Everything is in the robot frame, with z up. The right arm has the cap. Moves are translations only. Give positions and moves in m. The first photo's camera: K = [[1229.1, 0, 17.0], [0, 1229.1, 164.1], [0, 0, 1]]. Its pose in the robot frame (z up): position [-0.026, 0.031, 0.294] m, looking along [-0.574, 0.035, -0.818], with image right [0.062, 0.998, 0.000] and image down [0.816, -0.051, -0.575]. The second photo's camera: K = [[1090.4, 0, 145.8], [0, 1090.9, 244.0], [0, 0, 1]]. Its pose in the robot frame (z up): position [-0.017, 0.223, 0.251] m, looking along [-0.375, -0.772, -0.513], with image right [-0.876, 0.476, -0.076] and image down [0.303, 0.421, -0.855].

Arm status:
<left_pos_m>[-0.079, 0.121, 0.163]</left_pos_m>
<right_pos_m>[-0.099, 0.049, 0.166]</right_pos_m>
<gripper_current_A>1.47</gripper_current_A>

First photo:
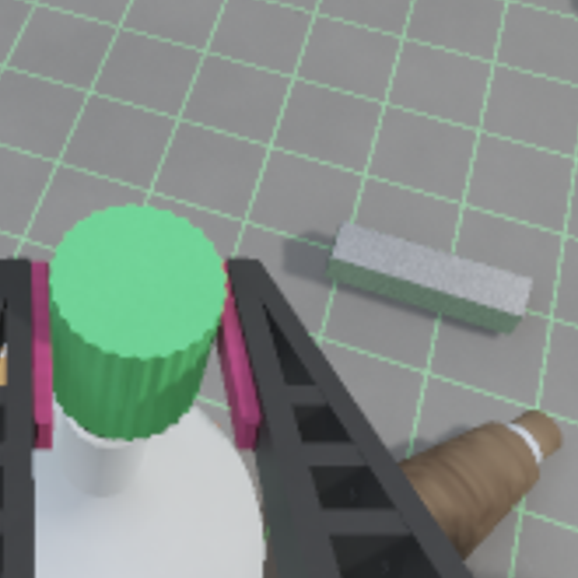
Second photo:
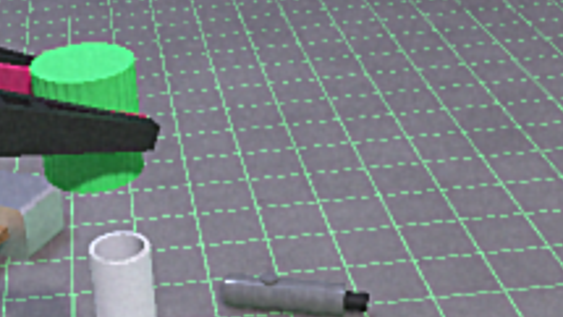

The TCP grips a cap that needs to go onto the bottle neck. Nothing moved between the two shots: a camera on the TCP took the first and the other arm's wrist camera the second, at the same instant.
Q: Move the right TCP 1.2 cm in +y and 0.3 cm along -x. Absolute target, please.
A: [-0.102, 0.061, 0.166]
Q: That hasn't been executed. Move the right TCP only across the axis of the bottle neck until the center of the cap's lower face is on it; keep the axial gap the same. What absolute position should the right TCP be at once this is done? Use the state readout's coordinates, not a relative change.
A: [-0.103, 0.049, 0.166]
